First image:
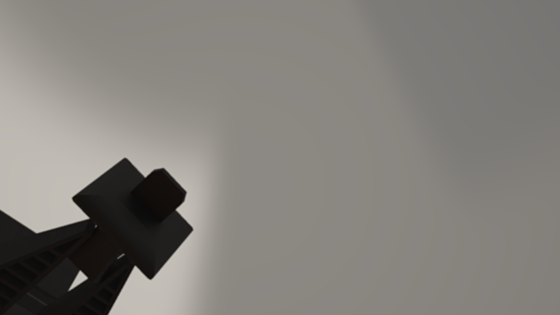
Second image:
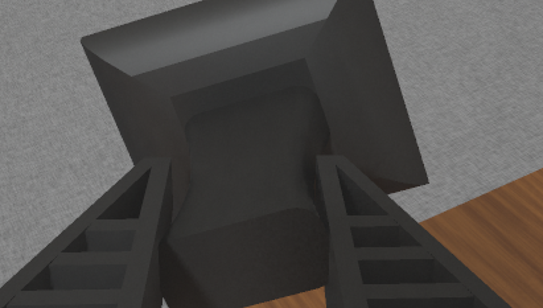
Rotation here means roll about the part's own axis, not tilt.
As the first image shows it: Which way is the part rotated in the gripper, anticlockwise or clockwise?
Clockwise
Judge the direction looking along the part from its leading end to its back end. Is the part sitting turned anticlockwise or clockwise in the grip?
Clockwise
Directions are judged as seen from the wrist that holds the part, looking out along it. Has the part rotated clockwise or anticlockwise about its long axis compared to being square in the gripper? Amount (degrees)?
Anticlockwise, 19°
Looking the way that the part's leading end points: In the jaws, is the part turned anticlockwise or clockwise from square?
Anticlockwise
